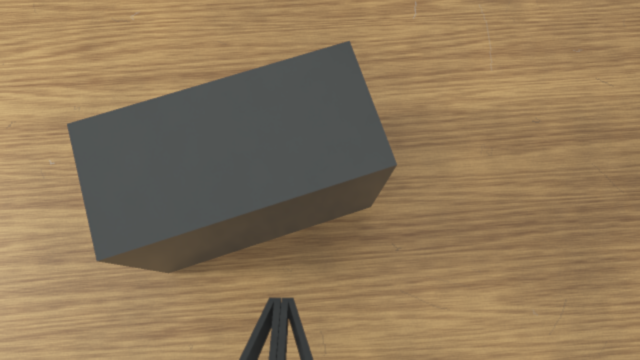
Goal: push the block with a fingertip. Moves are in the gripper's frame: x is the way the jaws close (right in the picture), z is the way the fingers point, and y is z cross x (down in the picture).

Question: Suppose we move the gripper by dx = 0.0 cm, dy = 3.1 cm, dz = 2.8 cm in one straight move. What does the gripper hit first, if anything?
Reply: Nothing

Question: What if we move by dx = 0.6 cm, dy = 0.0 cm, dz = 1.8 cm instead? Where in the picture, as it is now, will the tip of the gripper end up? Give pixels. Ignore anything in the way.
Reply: [301, 264]
